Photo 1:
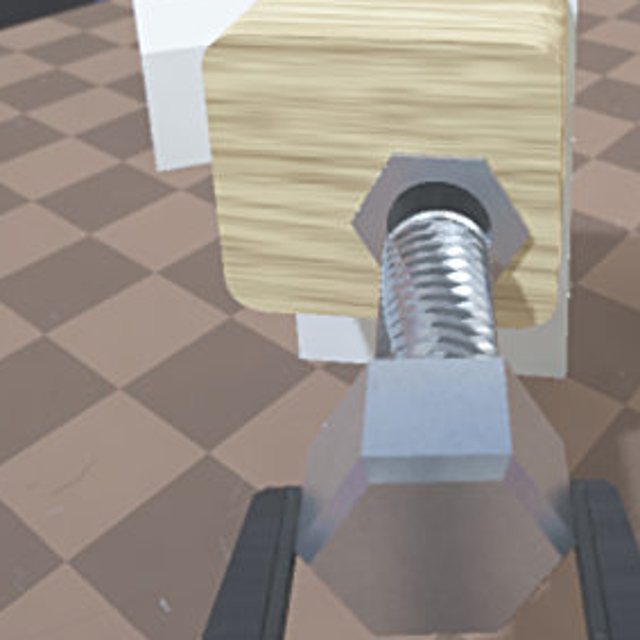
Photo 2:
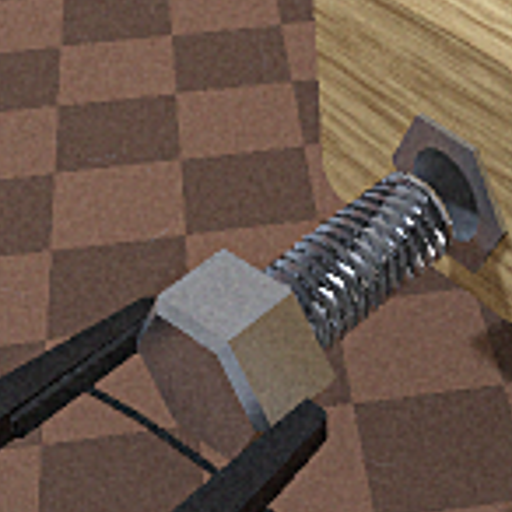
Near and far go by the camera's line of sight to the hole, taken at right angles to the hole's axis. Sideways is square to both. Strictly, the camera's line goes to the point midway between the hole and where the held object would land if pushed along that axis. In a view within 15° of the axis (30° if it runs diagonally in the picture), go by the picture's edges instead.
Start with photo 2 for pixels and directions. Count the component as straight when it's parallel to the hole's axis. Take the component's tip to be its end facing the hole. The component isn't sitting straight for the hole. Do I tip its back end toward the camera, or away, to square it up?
Away
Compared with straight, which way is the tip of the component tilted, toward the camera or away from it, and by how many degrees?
Away from the camera, 4°
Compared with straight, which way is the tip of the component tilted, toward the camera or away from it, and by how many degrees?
Away from the camera, 4°
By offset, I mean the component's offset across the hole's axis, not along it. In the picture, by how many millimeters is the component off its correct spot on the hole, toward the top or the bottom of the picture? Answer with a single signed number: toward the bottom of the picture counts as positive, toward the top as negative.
+1 mm
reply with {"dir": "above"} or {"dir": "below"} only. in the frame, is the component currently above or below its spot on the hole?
{"dir": "below"}
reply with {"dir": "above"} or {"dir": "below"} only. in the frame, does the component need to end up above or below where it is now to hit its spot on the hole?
{"dir": "above"}
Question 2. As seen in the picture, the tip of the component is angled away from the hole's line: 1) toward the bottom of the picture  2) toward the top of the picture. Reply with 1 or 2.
2
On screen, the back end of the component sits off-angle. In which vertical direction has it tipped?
Down
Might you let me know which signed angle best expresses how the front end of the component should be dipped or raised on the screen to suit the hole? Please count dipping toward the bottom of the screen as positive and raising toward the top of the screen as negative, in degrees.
+9°
